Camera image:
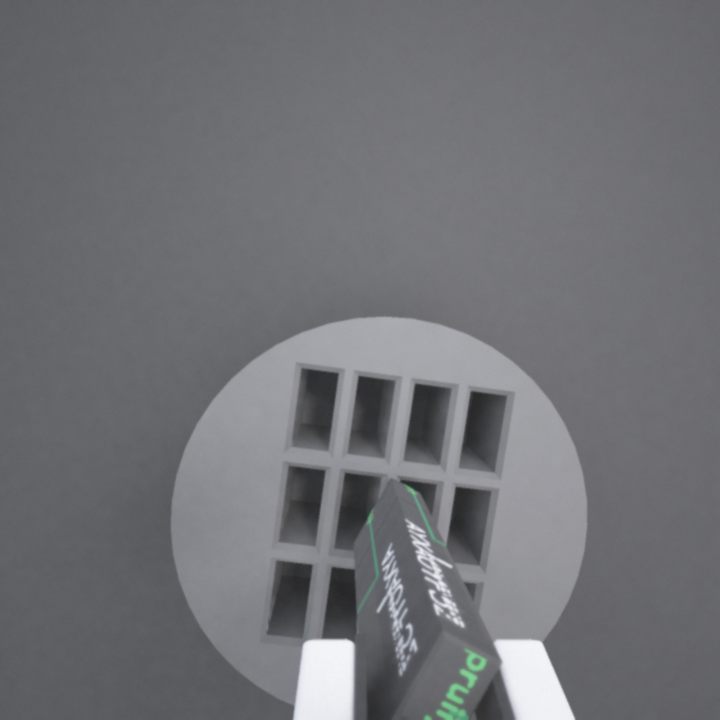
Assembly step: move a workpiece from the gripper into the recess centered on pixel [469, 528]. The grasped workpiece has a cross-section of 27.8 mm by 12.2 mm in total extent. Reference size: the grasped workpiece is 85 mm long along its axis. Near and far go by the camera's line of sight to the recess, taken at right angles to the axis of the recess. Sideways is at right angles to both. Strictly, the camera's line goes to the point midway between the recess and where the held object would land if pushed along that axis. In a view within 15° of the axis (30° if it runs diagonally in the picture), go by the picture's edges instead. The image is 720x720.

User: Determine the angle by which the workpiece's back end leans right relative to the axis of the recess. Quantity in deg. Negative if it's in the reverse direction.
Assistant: 1
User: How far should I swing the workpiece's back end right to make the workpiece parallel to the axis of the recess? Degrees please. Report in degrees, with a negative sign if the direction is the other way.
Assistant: -1
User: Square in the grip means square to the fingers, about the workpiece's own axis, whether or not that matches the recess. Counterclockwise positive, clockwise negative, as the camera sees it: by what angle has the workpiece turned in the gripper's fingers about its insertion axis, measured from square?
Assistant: -29°
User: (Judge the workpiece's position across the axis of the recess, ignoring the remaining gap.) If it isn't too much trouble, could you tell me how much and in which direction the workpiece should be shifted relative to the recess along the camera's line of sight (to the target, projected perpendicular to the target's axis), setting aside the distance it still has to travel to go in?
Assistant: 18 mm away from the camera
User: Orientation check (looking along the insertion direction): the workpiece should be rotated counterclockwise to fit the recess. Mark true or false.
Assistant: True
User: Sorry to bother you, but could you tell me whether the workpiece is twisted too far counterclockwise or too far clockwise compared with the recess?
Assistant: Clockwise
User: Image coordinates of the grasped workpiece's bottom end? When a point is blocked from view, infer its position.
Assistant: (386, 517)
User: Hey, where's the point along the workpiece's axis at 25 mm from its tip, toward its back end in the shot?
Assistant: (394, 550)
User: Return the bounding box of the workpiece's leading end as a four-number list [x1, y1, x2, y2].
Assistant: [356, 479, 417, 555]
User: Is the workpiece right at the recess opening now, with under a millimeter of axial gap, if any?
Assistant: no
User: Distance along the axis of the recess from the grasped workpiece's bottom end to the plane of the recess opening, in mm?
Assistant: 3 mm
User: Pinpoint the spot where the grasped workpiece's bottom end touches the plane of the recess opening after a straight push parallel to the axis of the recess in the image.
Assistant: (385, 514)
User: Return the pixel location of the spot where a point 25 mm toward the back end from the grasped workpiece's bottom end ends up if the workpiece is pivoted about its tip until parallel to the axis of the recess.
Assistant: (394, 552)
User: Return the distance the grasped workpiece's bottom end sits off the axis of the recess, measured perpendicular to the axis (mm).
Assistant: 32 mm
